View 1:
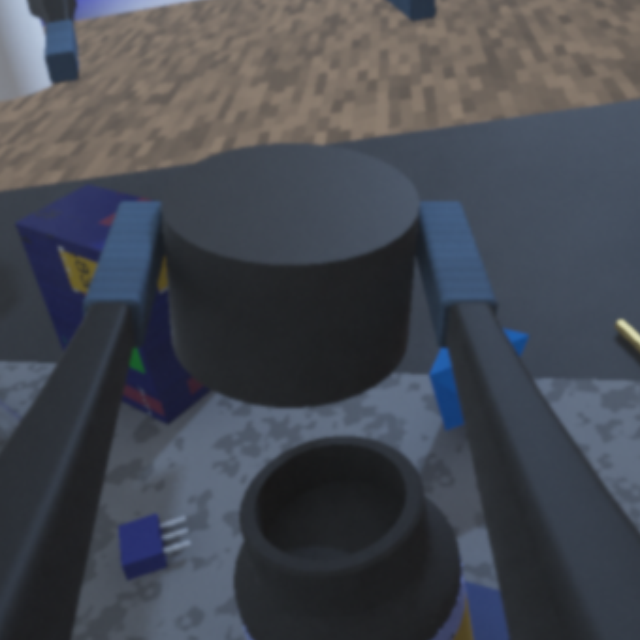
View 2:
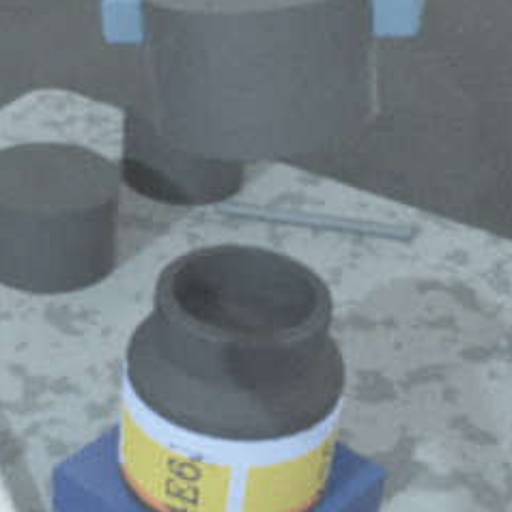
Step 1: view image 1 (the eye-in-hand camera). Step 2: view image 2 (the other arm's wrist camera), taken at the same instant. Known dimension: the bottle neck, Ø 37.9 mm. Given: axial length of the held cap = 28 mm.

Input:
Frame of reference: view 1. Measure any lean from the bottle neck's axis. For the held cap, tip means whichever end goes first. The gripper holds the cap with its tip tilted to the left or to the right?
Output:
The tip is tilted to the left.

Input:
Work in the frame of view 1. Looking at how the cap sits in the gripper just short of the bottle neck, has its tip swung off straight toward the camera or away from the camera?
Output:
Its tip has swung 4° away from the camera.

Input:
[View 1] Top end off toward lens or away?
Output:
toward
